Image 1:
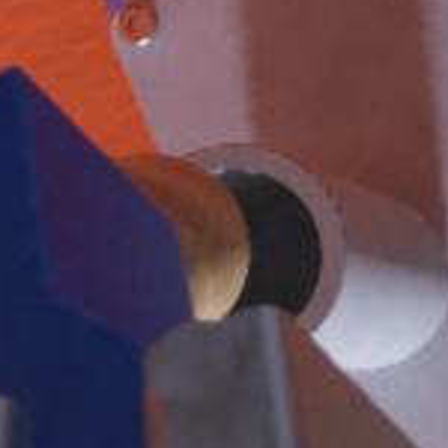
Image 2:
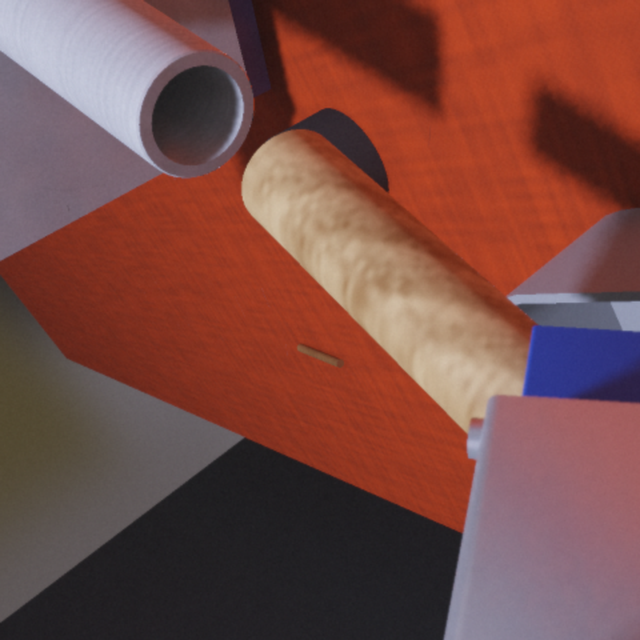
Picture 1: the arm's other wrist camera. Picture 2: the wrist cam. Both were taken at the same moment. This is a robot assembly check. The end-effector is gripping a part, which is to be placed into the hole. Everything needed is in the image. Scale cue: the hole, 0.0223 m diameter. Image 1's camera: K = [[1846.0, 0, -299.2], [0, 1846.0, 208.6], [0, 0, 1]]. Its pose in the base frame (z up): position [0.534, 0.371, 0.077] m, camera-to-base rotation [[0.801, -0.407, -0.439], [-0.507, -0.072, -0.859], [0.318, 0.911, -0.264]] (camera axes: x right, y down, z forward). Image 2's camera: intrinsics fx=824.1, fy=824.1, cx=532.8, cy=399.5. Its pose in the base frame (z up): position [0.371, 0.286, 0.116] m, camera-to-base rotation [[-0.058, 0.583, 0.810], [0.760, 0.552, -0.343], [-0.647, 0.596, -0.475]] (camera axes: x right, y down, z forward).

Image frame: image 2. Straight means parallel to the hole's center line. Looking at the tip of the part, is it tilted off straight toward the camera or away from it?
Away

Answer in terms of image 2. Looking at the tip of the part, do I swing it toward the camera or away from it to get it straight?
Toward

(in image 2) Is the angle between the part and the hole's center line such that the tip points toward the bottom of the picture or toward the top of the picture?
Up

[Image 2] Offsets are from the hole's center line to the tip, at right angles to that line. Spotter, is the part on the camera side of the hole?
Yes

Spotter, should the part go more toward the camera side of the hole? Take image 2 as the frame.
No
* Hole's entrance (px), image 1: (230, 256)
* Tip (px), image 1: (151, 248)
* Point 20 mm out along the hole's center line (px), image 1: (185, 247)
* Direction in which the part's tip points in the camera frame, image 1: [0.47, -0.06, 0.88]
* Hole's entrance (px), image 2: (199, 117)
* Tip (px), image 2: (290, 178)
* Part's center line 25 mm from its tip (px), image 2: (362, 246)
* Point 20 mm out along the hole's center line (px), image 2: (259, 159)
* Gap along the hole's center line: 0.0305 m
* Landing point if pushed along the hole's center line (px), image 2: (196, 113)
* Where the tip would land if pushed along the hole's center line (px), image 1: (223, 262)

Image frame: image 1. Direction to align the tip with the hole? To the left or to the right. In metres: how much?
0.0009 m right

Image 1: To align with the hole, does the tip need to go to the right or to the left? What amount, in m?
0.0009 m right

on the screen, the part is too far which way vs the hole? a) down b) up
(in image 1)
a

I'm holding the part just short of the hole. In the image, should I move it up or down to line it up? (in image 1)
up

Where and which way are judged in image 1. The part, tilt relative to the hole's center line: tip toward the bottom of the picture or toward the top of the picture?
Up
